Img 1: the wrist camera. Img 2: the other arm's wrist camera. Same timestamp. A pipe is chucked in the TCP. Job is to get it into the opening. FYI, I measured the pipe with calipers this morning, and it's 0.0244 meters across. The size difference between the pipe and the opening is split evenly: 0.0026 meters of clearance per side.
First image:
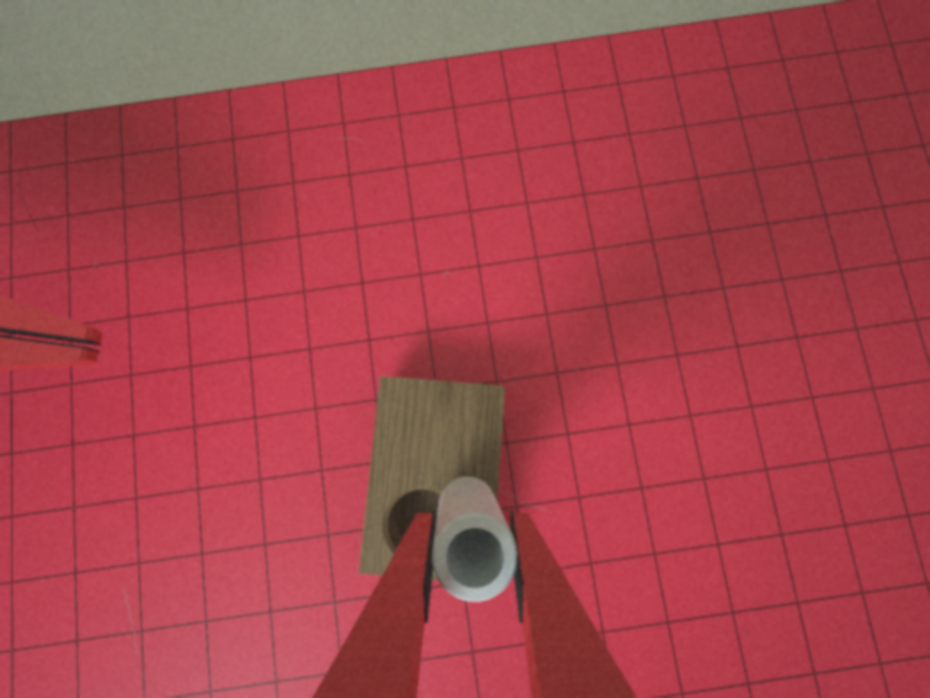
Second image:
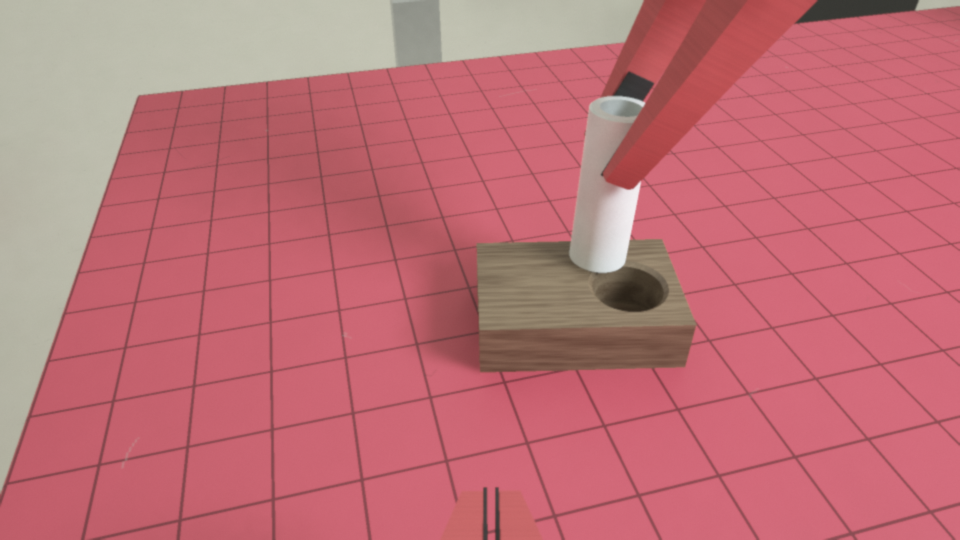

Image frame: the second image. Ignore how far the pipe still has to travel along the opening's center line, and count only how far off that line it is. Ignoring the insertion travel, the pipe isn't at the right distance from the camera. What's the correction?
Bring it closer to the camera.
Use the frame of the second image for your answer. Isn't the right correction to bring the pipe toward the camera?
Yes
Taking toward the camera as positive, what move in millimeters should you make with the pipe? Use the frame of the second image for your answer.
15.9 mm
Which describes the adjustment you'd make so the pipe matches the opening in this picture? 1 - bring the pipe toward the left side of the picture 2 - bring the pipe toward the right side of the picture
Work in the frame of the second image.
2
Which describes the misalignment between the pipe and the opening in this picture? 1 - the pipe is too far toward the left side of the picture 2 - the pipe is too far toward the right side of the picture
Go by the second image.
1
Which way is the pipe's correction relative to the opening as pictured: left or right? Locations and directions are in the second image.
Right
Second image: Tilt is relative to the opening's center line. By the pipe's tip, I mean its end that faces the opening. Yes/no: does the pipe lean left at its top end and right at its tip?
no
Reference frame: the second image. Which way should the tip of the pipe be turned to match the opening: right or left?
Right
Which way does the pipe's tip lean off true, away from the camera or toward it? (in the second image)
Toward
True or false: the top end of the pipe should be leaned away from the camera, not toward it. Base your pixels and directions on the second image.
False
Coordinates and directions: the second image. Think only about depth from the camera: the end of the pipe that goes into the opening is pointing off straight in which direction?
Toward the camera
